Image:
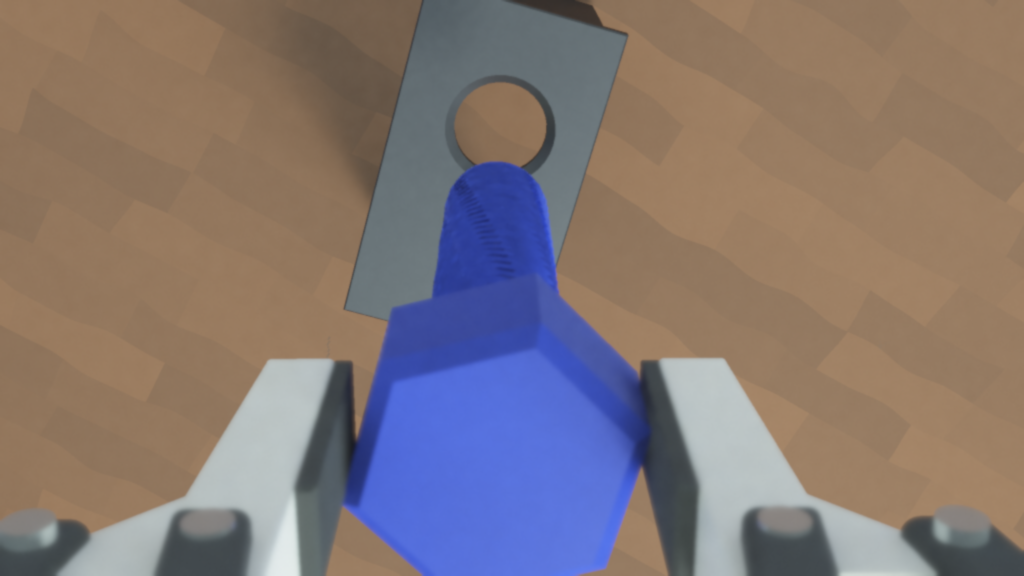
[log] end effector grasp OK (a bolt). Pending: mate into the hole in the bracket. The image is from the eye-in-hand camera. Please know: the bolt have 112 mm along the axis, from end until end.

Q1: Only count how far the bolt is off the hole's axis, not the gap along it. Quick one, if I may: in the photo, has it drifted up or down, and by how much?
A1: Down, 6.6 mm

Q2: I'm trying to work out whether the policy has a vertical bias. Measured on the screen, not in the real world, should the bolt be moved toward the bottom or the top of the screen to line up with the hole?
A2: Top

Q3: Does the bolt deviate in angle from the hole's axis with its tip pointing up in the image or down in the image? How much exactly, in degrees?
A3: 0°

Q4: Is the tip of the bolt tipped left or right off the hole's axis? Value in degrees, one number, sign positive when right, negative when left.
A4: -1

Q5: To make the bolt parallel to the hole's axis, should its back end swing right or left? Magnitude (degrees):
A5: 1° left
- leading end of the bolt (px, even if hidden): [496, 208]
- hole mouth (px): [500, 130]
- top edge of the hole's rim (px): [500, 83]
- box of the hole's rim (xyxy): [454, 84, 546, 175]
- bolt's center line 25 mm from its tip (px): [496, 246]
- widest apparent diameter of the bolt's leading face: 93 px
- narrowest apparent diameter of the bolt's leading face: 89 px
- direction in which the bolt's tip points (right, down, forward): [-0.01, -0.32, 0.95]

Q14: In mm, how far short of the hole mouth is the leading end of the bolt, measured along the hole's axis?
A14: Hard to tell when looking along the axis: roughly 37 to 66 mm. A side view would settle it.
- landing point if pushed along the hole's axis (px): [498, 159]
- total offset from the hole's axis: 6.6 mm
